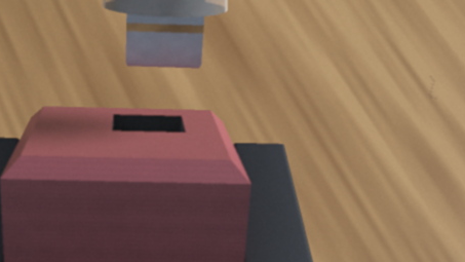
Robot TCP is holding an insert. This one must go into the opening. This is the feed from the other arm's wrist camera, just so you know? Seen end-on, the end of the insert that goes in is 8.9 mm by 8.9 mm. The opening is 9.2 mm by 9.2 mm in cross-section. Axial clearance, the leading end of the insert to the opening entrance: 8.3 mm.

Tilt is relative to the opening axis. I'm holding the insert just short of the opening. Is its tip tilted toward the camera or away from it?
Away from the camera.
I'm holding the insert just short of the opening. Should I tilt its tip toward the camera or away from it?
Toward the camera.
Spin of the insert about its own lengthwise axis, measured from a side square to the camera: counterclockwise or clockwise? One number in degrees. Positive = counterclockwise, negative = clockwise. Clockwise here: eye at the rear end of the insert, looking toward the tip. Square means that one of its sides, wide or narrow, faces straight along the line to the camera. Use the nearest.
1.7
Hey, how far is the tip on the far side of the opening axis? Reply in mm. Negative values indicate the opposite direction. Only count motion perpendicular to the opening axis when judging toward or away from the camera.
-1.6
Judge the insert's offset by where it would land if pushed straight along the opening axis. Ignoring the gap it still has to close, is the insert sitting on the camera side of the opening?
Yes
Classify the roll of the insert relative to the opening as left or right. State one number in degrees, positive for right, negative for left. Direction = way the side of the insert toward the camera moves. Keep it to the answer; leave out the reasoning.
-0.8
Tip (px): (162, 59)
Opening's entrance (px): (148, 123)
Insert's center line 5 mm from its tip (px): (164, 17)
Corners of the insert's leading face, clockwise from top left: (128, 51), (195, 53), (199, 68), (127, 66)
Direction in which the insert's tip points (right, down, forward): [-0.03, 0.89, 0.45]
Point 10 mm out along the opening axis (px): (150, 43)
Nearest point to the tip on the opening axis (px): (150, 57)
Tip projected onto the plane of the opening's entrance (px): (160, 126)
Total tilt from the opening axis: 2.6°
